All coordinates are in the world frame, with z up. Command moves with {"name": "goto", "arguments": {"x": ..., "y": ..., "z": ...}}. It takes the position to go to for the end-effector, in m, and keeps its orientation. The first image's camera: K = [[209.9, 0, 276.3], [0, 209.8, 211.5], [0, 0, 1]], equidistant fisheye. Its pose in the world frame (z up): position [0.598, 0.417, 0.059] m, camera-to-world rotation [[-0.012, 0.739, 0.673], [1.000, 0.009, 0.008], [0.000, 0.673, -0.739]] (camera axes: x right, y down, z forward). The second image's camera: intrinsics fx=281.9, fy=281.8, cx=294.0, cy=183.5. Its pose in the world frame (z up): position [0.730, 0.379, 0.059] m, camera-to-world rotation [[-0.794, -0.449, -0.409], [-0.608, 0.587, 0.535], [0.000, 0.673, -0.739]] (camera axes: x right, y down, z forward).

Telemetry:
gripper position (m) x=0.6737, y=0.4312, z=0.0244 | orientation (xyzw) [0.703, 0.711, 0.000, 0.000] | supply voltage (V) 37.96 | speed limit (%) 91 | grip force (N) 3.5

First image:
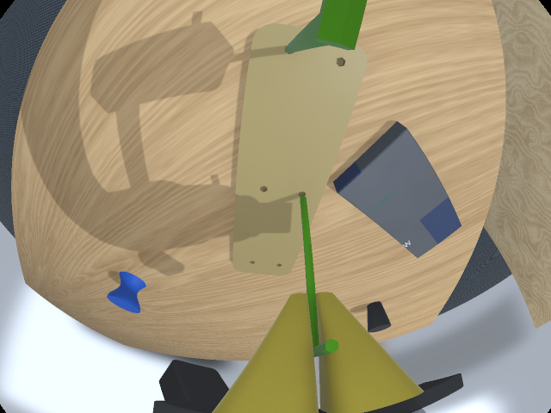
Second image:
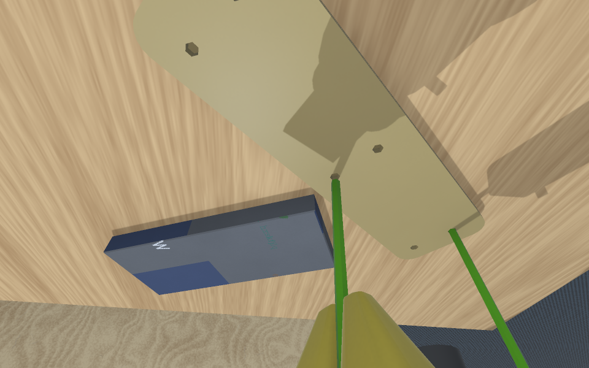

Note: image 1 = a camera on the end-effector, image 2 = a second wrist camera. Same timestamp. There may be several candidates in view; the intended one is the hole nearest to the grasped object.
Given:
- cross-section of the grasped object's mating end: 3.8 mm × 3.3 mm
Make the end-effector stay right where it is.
{"name": "goto", "arguments": {"x": 0.6737, "y": 0.4312, "z": 0.0244}}
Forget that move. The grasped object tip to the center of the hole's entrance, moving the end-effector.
{"name": "goto", "arguments": {"x": 0.6737, "y": 0.4310, "z": 0.0213}}
